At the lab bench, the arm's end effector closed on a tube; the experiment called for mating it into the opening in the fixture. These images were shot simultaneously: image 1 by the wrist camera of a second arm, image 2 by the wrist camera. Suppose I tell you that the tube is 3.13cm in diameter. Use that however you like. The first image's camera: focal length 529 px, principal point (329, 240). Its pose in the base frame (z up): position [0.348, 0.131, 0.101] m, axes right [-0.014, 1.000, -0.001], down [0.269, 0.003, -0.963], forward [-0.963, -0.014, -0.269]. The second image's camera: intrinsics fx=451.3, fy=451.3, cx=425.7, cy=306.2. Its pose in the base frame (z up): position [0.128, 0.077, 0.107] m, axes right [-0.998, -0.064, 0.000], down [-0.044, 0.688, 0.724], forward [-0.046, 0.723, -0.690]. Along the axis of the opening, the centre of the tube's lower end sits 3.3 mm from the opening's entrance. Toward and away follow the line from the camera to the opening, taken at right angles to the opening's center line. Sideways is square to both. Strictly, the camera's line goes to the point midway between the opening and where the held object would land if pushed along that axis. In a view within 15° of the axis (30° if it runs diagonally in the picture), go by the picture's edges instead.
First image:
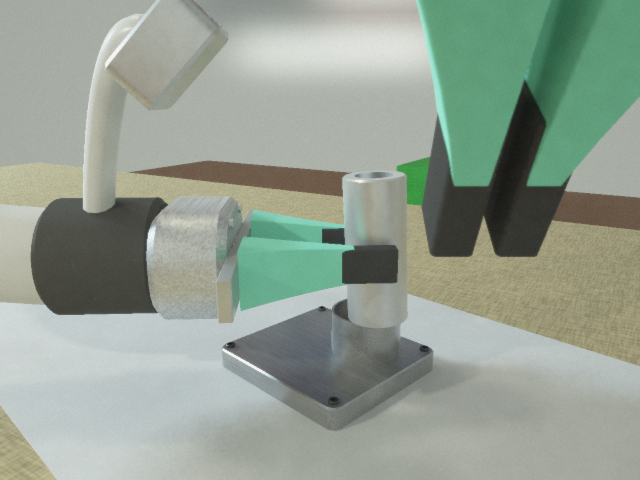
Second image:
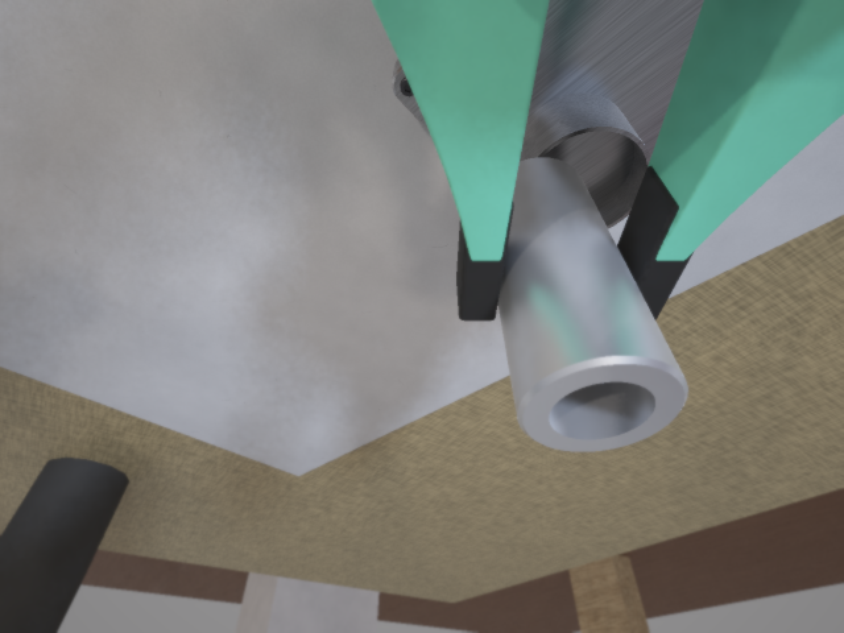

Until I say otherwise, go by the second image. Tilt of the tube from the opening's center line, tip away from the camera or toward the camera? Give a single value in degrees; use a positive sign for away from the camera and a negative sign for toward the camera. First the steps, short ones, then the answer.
Tip at (533, 205)
50 mm back along its center line: (571, 322)
If it were straight, that would be at (568, 329)
The difference has a component of 5.7 px toward the camera
At about 2.79 px/mm, that's 5.7 / 2.79 = 2.0 mm
Its rear end leans asin(2.0 / 50) = 2° that way, so its tip points away from the camera
=> 2
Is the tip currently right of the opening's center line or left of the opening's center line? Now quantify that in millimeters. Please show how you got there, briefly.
Tip at (533, 205), opening at (585, 188)
Gap along the axis ≈ 3.3 mm
Pushed straight in, it lands at (531, 199)
Its miss has a component of 54.2 px left
Scale that way ≈ 3.45 px/mm
Offset = 54.2 / 3.45 = 15.7 mm
=> Left, 15.7 mm
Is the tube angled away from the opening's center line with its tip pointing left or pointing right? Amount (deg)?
Left, 1°
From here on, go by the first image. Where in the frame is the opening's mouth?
(366, 309)
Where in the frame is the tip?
(377, 315)
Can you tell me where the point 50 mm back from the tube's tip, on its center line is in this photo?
(375, 222)
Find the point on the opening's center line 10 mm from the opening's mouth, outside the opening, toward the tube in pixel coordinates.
(366, 292)
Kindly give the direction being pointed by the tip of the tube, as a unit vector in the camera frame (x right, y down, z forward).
[0.05, 0.96, 0.27]
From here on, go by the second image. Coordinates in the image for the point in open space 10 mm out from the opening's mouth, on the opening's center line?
(593, 206)
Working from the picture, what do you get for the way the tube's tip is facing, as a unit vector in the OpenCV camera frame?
[0.00, -0.69, 0.72]
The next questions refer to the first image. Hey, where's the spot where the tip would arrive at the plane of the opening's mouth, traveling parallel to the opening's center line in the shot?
(377, 321)
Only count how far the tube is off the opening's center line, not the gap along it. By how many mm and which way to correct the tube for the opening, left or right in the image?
6.2 mm left
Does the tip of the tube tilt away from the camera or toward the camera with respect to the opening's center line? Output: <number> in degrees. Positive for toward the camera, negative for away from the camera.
0
